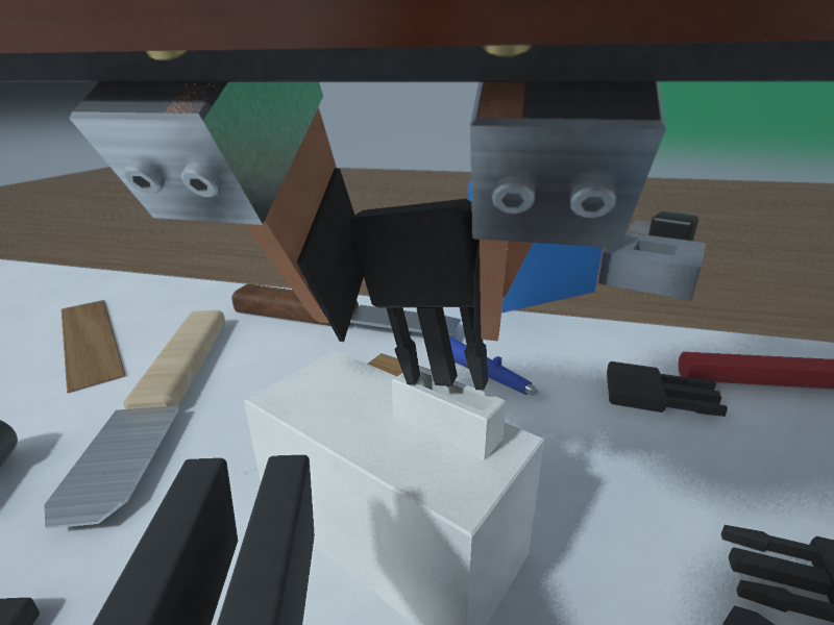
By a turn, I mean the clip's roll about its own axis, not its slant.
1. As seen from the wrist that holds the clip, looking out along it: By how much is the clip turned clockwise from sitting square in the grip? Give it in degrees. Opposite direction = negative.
10.2
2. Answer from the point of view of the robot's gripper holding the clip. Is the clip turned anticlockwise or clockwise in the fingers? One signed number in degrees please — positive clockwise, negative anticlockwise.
10.2
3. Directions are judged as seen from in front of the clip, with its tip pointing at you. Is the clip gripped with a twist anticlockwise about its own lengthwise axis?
Yes
